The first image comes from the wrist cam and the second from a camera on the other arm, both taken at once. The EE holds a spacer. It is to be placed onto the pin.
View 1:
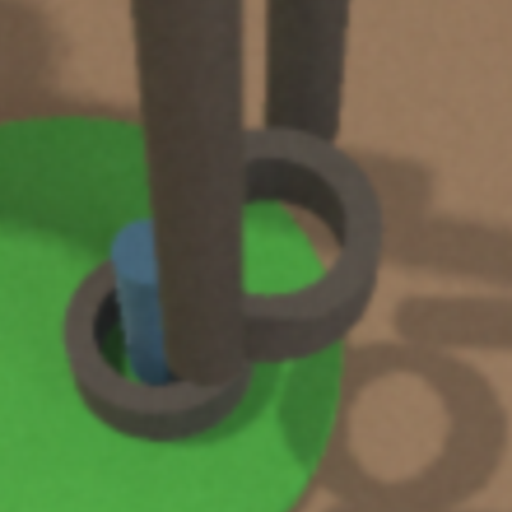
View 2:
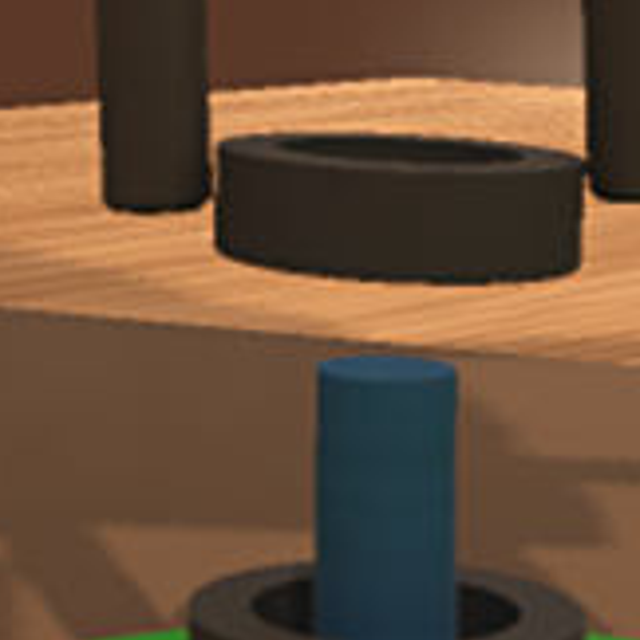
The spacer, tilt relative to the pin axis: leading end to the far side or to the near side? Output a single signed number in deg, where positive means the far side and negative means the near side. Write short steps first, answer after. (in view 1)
Leading end at [269, 266]
10 mm back along its center line: [269, 219]
If it were straight, that would be at [270, 216]
The difference has a component of 2.2 px to the near side
At about 6.66 px/mm, that's 2.2 / 6.66 = 0.3 mm
Its top leans asin(0.3 / 10) = 2° that way, so its leading end points to the far side
So: +2
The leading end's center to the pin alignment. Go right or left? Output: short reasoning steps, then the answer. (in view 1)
Leading end at [269, 266], pin at [148, 251]
Gap along the axis ≈ 5.7 mm
Pushed straight on, it lands at [269, 292]
Its miss has a component of 117.8 px right
Scale that way ≈ 7.13 px/mm
Offset = 117.8 / 7.13 = 16.5 mm
So: Left
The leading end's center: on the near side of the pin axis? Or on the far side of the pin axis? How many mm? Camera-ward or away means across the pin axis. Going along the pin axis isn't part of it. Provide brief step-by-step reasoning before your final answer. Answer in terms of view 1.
View 1: leading end at [269, 266], pin at [148, 251]
View 2: leading end at [395, 257], pin at [386, 367]
Let g be the gap along the axis, d the offset away from view 1's camera, and s the offset to the right in view 1
s ≈ 16.5 mm
In view 1 it looks -3.5 mm out along the axis: 0.61 g + 0.79 d - 0.05 s = -3.5
In view 2 it looks 8.9 mm out along the axis: 0.98 g - 0.07 d + 0.16 s = 8.9
Solving: g = 5.8 mm, d = -7.9 mm
So: Near side, 7.9 mm
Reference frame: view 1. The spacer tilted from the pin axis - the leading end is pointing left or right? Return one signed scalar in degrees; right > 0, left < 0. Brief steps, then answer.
Leading end at [269, 266]
10 mm back along its center line: [269, 219]
If it were straight, that would be at [270, 216]
The difference has a component of 1.1 px left
At about 7.78 px/mm, that's 1.1 / 7.78 = 0.1 mm
Its top leans asin(0.1 / 10) = 1° that way, so its leading end points right
So: +1
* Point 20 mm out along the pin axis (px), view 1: [135, 148]
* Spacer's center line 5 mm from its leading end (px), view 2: [397, 196]
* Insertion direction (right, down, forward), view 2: [0.00, 1.00, 0.05]
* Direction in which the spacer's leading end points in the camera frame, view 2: [-0.03, 1.00, 0.06]
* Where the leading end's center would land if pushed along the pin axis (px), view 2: [394, 327]
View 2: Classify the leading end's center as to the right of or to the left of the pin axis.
Right
